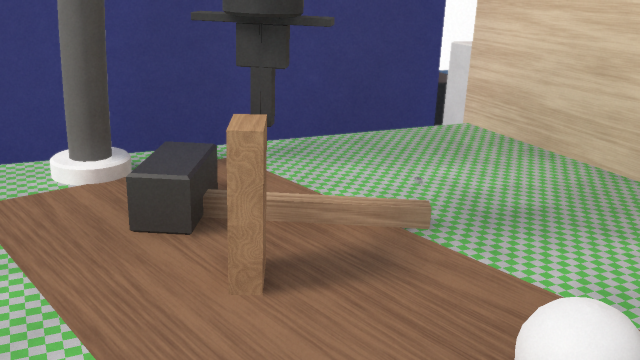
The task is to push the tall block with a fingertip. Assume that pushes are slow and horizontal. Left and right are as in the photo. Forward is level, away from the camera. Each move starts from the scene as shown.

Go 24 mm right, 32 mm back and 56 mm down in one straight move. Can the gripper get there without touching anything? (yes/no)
no

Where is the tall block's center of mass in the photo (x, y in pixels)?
[247, 203]

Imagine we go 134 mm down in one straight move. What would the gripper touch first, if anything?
The tall block

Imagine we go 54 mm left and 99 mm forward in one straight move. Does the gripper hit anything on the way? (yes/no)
no
